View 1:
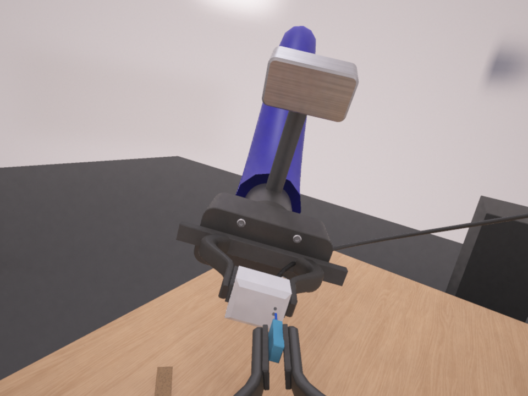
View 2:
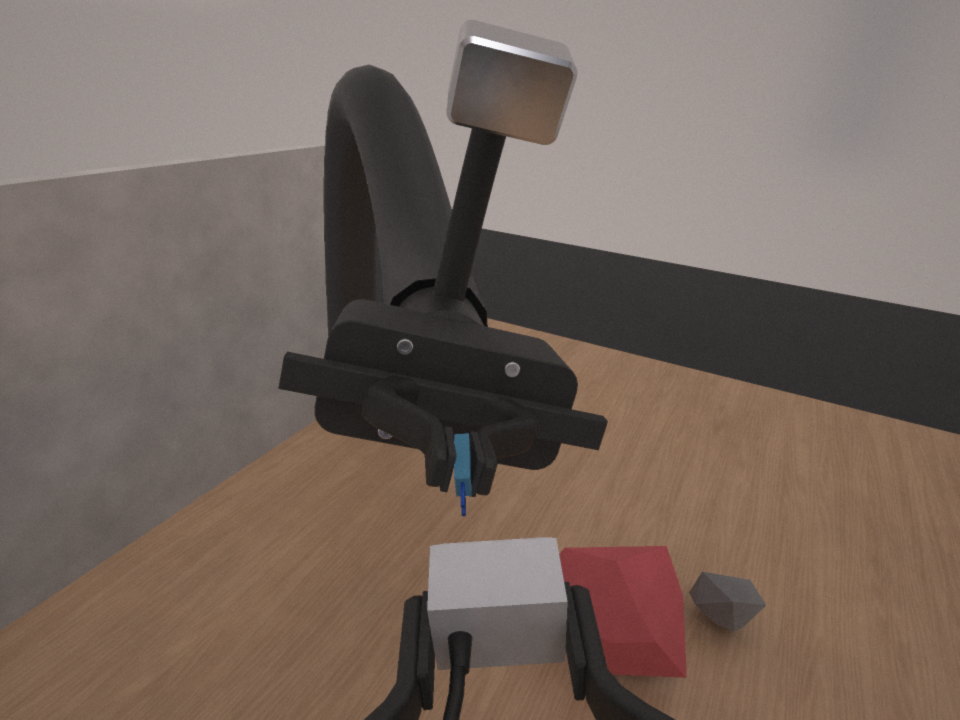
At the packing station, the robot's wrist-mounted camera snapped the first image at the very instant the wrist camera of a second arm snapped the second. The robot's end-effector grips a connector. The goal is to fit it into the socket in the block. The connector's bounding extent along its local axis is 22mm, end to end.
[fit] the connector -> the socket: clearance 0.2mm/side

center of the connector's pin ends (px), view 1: (274, 316)
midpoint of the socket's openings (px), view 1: (274, 311)
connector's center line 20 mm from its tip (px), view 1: (276, 349)
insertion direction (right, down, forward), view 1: [0.01, -0.16, 0.99]
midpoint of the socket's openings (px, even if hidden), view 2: (459, 564)
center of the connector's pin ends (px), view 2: (463, 510)
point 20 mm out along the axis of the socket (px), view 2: (459, 492)
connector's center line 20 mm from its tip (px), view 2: (462, 448)
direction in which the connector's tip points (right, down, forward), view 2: [0.03, 0.54, -0.84]
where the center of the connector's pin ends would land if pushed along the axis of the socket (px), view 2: (463, 552)
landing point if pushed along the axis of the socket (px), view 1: (274, 303)
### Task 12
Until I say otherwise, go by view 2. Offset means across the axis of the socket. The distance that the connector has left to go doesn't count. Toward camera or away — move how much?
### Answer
3.7 mm away from the camera.
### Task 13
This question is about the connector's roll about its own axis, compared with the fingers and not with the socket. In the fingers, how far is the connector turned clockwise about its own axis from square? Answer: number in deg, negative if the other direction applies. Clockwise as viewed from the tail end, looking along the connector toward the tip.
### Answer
+19
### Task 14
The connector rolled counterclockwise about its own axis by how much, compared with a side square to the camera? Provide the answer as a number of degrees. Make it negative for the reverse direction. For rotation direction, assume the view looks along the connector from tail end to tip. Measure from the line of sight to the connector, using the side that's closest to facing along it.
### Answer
-4
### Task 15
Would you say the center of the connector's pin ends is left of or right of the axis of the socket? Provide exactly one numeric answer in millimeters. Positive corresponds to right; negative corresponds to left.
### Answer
+0.9
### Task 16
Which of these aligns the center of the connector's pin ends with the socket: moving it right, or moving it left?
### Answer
left
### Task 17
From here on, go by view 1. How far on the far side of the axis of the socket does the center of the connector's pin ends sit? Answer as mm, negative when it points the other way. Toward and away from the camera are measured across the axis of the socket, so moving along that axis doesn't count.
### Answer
-3.8
